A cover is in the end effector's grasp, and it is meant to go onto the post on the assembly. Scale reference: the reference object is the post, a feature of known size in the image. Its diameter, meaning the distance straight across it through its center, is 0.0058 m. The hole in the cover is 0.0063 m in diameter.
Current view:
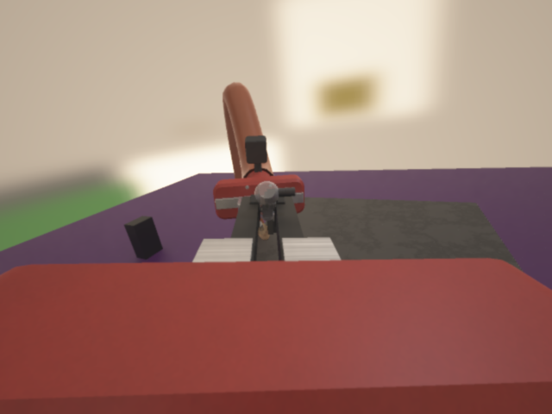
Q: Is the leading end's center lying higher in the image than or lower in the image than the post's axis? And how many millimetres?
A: 1 mm lower

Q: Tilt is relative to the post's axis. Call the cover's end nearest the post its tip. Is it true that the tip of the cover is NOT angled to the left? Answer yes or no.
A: no

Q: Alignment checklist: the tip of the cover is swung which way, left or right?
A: left

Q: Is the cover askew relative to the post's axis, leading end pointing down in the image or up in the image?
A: down

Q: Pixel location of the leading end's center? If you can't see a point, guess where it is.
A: [267, 214]

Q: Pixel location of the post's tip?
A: [259, 223]

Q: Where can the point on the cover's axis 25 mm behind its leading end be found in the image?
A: [267, 205]

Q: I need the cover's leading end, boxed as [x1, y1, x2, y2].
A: [260, 207, 274, 221]

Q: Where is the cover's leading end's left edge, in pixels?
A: [260, 214]

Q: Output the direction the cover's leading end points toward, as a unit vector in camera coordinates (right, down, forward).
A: [-0.03, 0.27, 0.96]

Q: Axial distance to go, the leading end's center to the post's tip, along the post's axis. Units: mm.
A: Can't tell exactly when looking along the axis: roughly 47 to 72 mm. A side view would settle it.

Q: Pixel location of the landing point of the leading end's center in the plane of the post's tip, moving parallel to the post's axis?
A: [269, 225]

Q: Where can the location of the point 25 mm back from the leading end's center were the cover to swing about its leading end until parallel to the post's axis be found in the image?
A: [265, 207]
